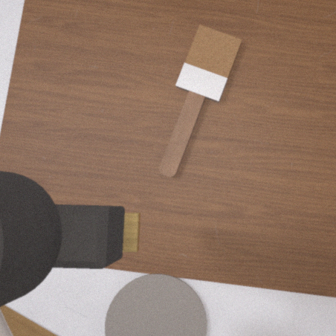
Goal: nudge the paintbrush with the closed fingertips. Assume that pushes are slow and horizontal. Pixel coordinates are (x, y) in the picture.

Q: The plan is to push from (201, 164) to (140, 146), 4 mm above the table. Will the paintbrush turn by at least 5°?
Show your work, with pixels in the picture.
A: In the picture, it goes mostly left.
The center of mass is at (199, 89).
The push's line passes below the center of mass.
Pushing left, below the center of mass, turns it clockwise.
Answer: Yes
